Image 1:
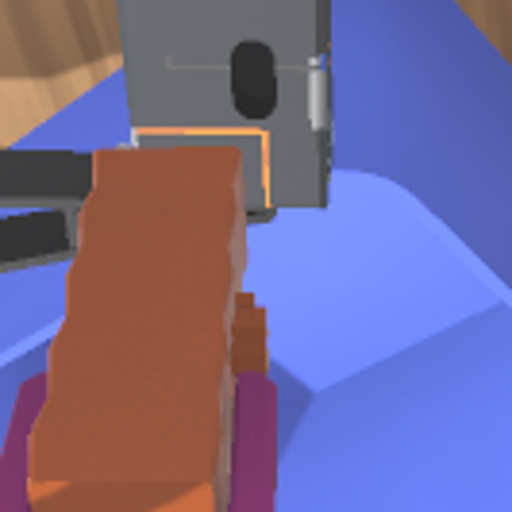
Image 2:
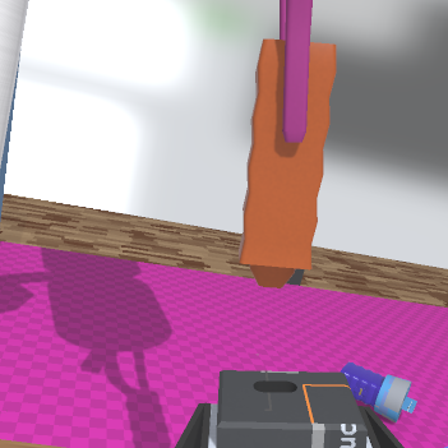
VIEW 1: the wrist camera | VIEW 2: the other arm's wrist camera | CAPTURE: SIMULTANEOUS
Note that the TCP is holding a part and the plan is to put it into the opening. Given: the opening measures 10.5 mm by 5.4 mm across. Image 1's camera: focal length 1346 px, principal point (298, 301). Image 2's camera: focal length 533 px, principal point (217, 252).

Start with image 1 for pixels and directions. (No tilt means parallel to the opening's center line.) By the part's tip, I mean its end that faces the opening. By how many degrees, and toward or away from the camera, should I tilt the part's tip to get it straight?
3.2 degrees, away from the camera.

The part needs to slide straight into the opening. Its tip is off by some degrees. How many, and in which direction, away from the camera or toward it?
3.2 degrees, toward the camera.

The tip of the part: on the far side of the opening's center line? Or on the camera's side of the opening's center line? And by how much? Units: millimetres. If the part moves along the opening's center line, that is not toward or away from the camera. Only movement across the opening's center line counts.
camera's side, 0.8 mm

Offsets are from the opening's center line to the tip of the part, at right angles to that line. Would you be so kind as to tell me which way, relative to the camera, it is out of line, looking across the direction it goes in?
Toward the camera

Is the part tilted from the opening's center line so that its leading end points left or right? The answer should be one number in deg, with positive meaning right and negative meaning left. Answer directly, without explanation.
-4.6

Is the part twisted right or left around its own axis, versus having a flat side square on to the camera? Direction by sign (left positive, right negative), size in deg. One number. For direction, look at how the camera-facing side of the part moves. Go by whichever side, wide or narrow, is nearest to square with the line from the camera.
10.8

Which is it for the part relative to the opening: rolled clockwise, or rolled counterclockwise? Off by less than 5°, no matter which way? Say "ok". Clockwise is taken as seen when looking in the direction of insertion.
ok

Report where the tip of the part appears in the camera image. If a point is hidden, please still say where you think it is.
(177, 176)

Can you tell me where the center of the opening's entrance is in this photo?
(253, 80)

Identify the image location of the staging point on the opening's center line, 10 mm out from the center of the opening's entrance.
(245, 119)

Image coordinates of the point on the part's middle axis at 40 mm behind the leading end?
(139, 458)

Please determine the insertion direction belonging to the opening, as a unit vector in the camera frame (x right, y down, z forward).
[0.07, -0.57, 0.82]

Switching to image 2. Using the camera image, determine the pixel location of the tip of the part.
(270, 285)

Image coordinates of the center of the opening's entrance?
(275, 386)

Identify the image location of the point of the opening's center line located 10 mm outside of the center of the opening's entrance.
(276, 348)

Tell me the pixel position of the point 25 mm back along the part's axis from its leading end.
(282, 169)

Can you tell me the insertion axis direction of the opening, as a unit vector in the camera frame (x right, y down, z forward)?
[0.00, 0.96, 0.27]

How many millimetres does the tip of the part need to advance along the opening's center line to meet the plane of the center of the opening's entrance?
27.3 mm

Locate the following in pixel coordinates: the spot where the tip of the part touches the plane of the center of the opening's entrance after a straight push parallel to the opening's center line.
(266, 397)

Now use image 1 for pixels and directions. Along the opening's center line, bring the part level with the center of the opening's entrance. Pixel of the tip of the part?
(209, 62)
